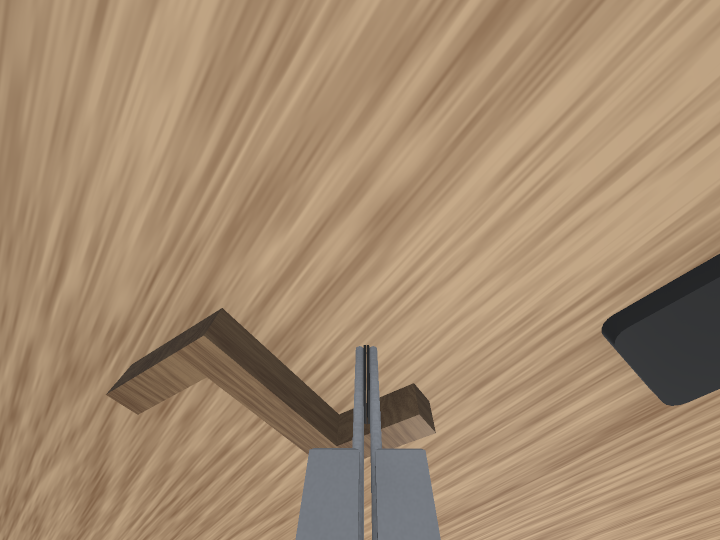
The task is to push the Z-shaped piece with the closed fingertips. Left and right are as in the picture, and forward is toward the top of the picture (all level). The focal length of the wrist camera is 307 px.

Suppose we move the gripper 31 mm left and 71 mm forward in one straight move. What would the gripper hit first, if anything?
Nothing

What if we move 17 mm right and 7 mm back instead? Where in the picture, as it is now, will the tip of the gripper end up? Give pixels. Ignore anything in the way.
(406, 373)
